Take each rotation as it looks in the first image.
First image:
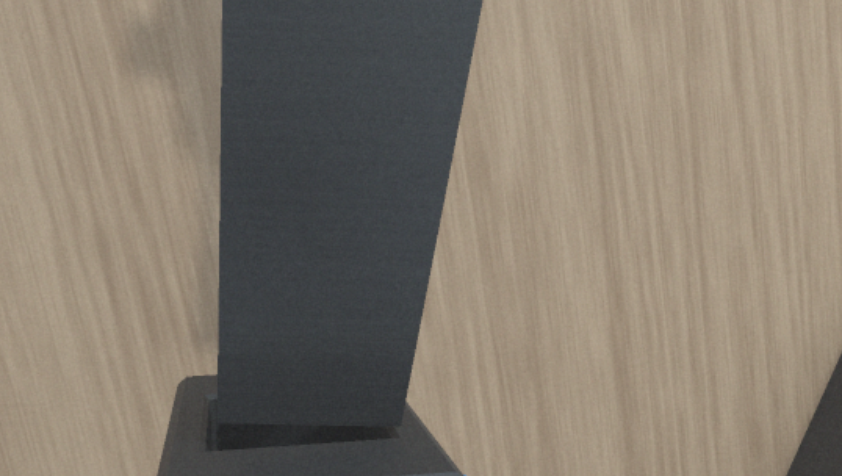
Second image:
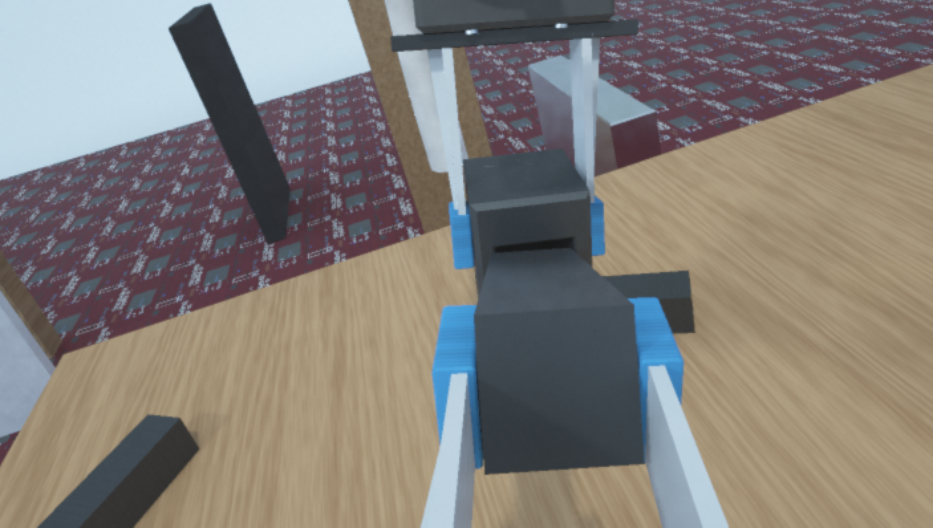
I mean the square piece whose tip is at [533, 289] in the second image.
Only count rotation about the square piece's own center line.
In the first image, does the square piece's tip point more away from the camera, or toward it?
Away
